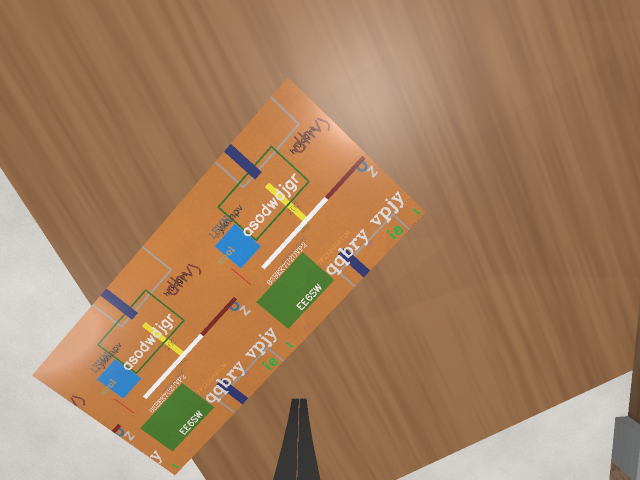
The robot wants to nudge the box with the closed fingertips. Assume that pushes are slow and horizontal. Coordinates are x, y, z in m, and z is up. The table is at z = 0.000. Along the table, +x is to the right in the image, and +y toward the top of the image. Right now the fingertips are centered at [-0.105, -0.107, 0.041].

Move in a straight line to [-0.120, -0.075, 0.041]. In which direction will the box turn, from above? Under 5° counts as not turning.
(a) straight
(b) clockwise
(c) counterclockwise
a

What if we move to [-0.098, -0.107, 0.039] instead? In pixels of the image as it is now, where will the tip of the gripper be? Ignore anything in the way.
[319, 401]

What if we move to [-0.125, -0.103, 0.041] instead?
[240, 395]
